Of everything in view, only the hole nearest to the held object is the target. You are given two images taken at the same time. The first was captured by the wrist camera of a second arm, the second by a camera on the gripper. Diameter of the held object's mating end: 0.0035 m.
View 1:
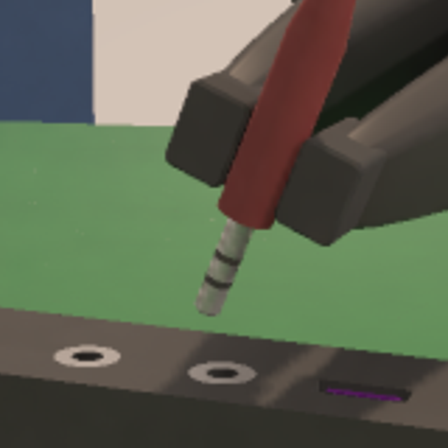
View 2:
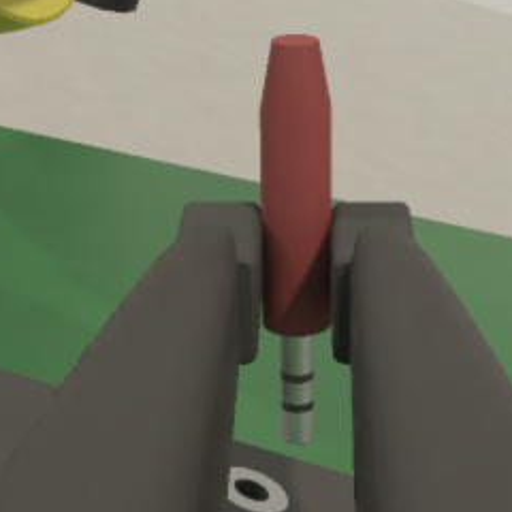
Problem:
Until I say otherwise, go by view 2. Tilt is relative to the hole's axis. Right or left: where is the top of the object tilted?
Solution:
left
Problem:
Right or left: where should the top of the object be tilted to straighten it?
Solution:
right
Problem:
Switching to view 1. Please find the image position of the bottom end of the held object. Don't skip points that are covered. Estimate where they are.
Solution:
(206, 311)
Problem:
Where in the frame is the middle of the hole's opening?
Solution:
(222, 373)
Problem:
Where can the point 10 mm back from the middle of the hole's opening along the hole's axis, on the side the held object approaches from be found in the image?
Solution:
(223, 298)
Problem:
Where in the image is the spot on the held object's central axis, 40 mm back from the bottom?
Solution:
(324, 17)
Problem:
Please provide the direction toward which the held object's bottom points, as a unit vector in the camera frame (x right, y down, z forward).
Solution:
[-0.38, 0.81, 0.45]
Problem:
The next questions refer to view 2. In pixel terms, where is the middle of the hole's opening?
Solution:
(251, 490)
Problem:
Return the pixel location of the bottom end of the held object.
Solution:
(297, 440)
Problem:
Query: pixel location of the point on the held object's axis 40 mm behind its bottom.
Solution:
(295, 83)
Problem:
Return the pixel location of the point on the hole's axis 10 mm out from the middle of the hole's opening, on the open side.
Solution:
(283, 415)
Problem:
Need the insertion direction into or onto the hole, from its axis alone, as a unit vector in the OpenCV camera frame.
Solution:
[-0.36, 0.86, 0.37]
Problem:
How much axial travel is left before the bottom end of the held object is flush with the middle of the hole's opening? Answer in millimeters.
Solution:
7.9 mm
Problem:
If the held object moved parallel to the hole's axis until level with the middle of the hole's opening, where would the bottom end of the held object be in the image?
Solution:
(272, 498)
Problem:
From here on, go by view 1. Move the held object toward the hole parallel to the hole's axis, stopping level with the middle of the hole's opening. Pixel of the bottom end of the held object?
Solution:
(205, 370)
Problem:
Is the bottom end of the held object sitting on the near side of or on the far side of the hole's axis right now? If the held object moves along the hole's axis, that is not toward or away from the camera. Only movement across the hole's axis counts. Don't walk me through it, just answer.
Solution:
far side
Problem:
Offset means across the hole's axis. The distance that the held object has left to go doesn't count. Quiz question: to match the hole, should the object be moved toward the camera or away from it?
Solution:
Toward it
